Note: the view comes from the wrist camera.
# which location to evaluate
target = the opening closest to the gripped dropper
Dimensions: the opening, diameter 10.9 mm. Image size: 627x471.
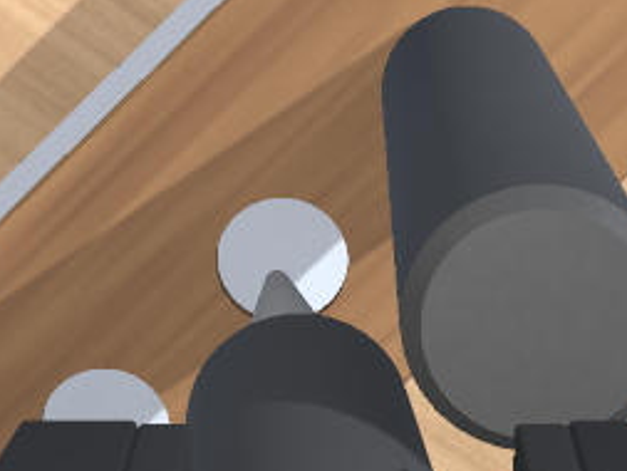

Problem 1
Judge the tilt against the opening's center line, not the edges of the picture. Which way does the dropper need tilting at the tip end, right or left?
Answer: Right
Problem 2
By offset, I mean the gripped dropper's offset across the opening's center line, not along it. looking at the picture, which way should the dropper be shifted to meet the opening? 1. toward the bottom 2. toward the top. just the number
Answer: 1
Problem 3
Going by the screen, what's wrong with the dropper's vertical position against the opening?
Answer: It's high
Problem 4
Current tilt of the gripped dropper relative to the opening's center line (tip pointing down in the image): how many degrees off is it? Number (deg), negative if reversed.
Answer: 1
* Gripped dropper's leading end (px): (277, 281)
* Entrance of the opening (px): (282, 262)
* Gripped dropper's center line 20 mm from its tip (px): (288, 353)
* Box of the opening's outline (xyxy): [216, 198, 347, 325]
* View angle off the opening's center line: 15°
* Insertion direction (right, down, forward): [0.00, -0.21, 0.98]
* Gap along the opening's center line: 9.6 mm
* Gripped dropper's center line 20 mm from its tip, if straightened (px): (266, 360)
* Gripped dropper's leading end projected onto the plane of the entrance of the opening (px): (281, 250)
